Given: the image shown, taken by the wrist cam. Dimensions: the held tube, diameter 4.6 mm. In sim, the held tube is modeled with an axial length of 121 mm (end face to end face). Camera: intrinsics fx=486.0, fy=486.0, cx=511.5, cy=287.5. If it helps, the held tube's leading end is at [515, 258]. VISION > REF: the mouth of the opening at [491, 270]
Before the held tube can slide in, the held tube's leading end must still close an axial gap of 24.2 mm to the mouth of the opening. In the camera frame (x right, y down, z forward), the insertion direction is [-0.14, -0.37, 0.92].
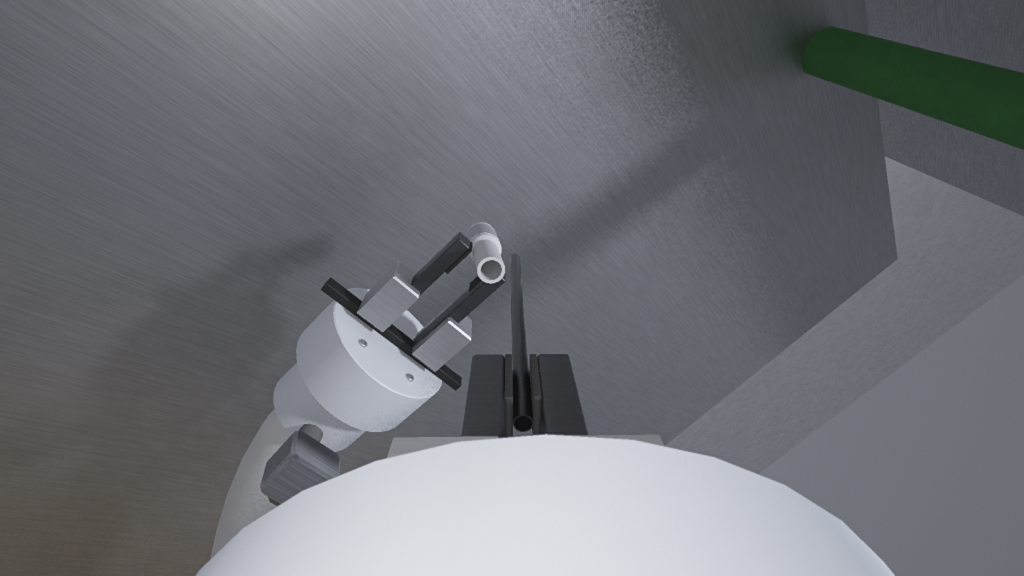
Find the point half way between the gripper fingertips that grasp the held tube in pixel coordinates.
[520, 373]
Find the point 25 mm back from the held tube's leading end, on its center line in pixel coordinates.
[515, 276]
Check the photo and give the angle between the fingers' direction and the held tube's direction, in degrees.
0
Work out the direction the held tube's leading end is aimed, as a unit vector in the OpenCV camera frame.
[-0.01, -0.36, 0.93]
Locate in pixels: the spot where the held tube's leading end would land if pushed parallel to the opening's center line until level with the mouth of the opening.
[507, 243]
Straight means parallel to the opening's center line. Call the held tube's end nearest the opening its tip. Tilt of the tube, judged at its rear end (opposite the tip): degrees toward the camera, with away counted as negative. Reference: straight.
3°
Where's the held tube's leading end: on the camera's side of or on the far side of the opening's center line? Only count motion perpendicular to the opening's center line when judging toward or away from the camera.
Camera's side
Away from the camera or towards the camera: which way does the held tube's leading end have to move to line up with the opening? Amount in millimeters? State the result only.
10 mm away
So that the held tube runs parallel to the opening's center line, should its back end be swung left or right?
Right
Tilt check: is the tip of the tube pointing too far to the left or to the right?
right
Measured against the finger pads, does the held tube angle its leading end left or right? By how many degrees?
0°
